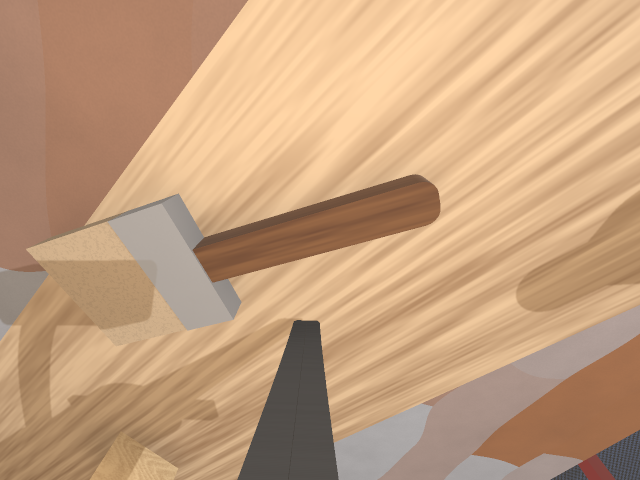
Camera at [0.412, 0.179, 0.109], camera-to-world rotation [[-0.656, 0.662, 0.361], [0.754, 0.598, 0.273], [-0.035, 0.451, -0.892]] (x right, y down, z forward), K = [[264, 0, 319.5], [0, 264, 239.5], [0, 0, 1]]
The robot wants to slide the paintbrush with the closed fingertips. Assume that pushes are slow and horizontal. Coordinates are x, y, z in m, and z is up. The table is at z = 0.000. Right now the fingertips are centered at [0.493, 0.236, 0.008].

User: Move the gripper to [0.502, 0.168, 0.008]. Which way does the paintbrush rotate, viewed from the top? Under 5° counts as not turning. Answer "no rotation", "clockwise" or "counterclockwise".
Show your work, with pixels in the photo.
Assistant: The push goes from [307, 322] to [178, 256].
In the photo, it goes mostly left.
The center of mass is at [196, 263].
The push's line passes through the center of mass.
Pushing left, through the center of mass, slides it with almost no turn.
Answer: no rotation

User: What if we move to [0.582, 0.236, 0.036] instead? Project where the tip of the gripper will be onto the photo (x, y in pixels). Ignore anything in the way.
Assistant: [197, 451]

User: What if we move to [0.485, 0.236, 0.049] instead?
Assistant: [311, 393]
